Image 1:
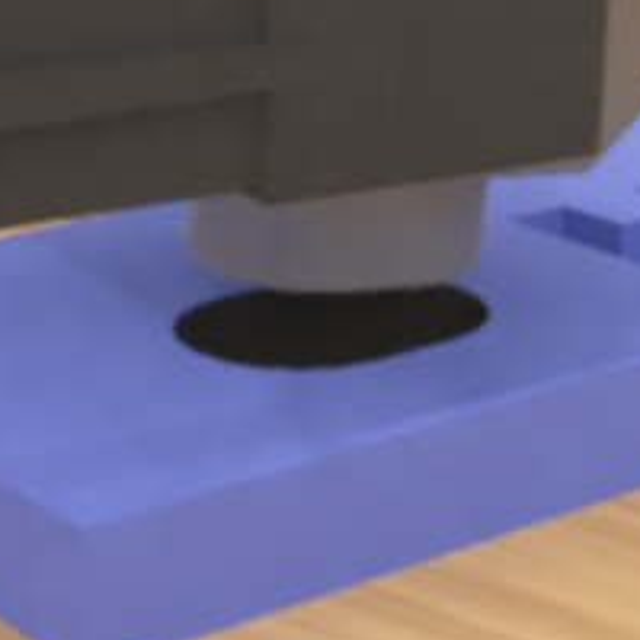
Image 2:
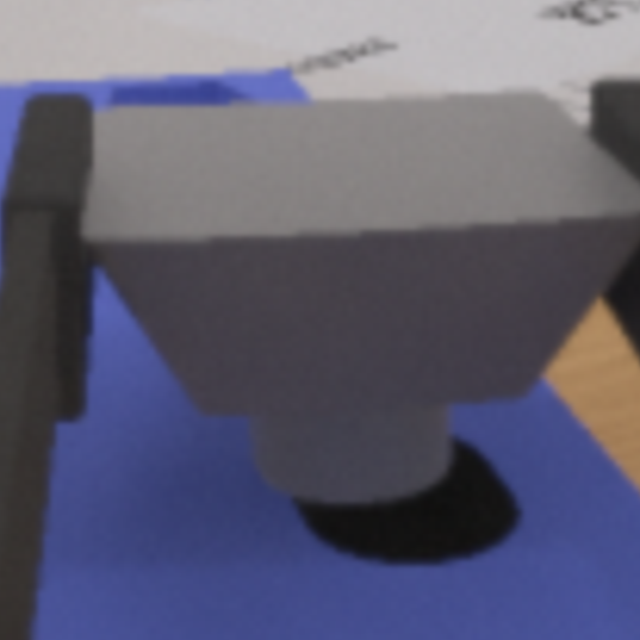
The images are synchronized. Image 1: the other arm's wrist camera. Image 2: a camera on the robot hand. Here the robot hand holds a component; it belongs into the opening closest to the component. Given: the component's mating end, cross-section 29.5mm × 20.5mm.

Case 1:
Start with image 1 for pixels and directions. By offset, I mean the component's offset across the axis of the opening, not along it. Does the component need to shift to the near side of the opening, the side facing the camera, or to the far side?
near

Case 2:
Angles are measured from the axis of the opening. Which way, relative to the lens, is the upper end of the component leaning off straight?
Away from the lens

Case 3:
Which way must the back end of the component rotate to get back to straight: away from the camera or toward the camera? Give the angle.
Toward the camera, 4°

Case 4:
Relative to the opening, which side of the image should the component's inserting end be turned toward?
Right

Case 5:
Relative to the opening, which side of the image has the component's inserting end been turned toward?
Left

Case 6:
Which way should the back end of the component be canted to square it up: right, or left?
It should be canted left.
